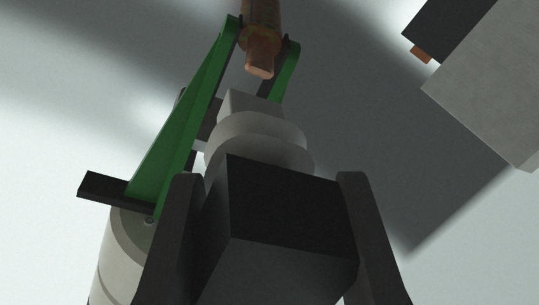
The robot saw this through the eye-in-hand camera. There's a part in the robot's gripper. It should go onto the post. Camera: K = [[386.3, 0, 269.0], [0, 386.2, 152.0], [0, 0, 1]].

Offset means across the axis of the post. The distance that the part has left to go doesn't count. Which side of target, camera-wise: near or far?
Near.
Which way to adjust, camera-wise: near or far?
Far.
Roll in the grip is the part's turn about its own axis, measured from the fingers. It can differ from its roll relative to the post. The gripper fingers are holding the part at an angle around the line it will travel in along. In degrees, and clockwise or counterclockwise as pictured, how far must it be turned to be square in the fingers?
24 degrees, counterclockwise
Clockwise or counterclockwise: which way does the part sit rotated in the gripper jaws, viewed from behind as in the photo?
Clockwise
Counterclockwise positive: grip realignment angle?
+24°
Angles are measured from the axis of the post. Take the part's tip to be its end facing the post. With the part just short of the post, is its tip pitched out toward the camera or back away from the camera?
Back away from the camera
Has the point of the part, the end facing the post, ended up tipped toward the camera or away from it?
Away from it
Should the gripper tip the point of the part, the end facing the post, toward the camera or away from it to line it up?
Toward the camera
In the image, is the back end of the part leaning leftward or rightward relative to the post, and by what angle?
Rightward, 6°
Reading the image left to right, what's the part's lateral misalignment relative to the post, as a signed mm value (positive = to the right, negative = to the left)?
-2.8 mm
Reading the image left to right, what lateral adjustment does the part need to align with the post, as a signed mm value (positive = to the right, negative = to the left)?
+2.8 mm
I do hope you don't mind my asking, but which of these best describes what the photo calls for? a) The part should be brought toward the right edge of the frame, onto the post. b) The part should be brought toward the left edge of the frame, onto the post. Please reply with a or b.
a
